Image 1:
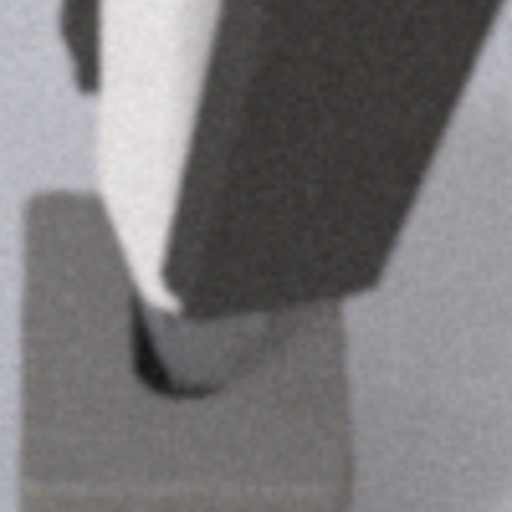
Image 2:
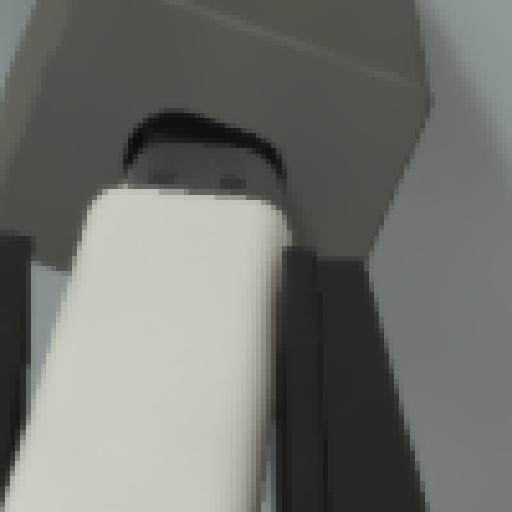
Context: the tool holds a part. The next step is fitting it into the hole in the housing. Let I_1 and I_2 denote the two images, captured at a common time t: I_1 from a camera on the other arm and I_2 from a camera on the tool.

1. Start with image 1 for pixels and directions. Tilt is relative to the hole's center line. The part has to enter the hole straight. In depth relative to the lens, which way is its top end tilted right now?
Toward the lens

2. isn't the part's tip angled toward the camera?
no

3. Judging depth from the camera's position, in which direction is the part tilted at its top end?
Toward the camera's position

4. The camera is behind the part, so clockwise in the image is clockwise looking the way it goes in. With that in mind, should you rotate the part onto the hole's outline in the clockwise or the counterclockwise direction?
Rotate it in the clockwise direction.

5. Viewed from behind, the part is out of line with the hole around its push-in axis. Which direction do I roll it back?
Clockwise

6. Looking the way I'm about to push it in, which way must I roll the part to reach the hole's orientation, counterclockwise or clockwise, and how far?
Clockwise, 18°.

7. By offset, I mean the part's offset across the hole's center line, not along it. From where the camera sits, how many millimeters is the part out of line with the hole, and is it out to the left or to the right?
1.0 mm, to the right

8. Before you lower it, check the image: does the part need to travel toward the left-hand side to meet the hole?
Yes

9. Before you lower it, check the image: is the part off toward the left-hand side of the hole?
No
